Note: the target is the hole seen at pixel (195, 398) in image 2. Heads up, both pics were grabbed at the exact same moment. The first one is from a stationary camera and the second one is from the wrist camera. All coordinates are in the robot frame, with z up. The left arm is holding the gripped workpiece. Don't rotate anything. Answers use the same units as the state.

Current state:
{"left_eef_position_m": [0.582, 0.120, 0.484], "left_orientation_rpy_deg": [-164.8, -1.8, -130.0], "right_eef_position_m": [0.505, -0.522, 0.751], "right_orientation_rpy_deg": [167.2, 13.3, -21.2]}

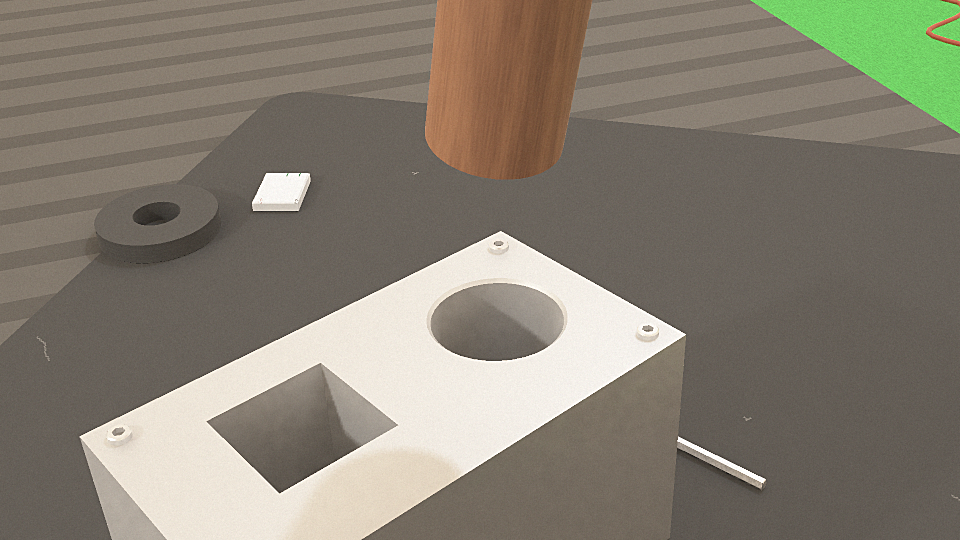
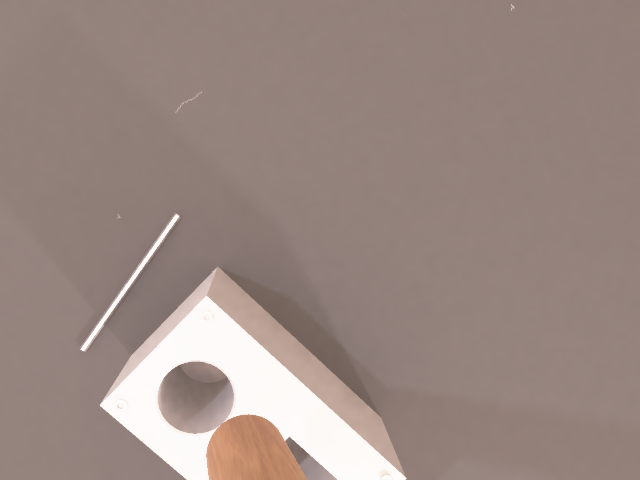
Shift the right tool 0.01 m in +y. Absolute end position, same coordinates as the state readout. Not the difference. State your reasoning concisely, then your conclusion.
Now at [0.505, -0.522, 0.751]
Move by [0.000, 0.010, 0.000]
x: 0.505 + 0.000 = 0.505
y: -0.522 + 0.010 = -0.512
z: 0.751 + 0.000 = 0.751
So: [0.505, -0.512, 0.751]
